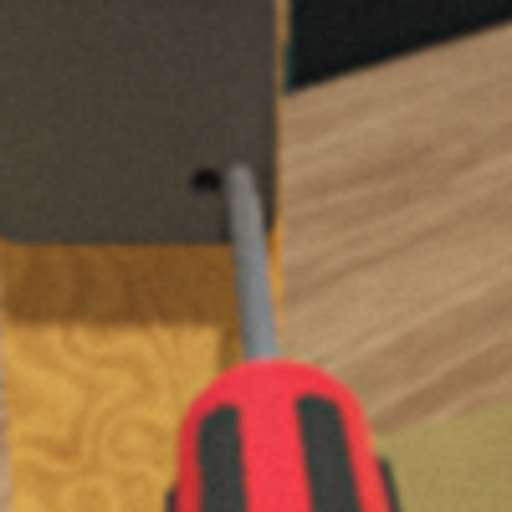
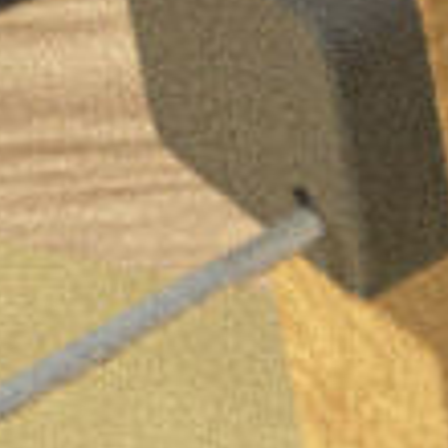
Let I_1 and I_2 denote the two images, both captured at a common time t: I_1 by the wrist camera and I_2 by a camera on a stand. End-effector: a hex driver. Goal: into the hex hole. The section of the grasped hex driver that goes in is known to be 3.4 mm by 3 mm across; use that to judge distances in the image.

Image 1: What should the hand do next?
Tilt the hex driver's rear end 3 degrees to the left and 3 degrees away from the viewer, pivoting on its tip. Move the hex driver 4 mm to the left and 2 mm away from the viewer. Then push it straight in.
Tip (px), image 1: (240, 178)
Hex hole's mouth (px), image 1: (205, 183)
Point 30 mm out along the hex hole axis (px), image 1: (194, 281)
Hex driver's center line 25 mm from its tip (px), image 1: (249, 249)
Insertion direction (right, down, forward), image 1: [0.06, -0.43, 0.90]
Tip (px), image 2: (313, 224)
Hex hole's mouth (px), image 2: (305, 204)
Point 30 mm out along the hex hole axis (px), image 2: (21, 366)
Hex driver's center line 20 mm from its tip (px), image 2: (131, 330)
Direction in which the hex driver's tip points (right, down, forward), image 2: [0.74, -0.40, 0.54]
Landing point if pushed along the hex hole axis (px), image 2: (330, 214)
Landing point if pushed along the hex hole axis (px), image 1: (240, 173)

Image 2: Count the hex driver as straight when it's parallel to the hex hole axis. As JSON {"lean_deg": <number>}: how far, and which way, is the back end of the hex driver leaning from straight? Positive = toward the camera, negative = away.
{"lean_deg": 4}
